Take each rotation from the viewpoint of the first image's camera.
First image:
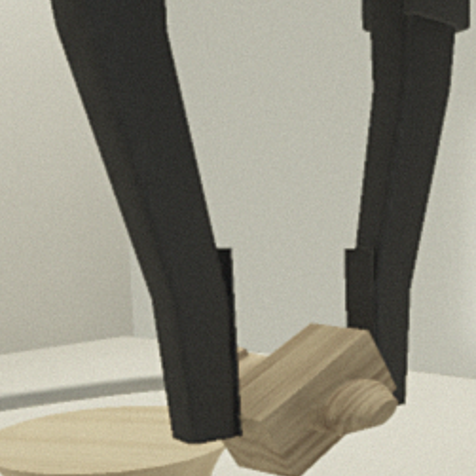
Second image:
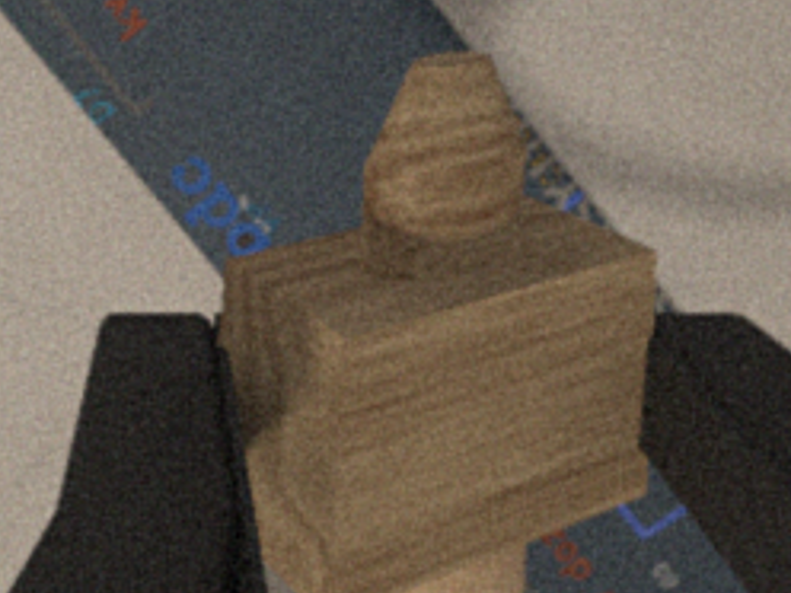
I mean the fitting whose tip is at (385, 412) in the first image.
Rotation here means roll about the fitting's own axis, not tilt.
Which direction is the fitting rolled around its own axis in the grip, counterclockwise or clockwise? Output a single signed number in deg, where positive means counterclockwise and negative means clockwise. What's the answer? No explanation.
29
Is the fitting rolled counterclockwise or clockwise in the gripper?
Counterclockwise
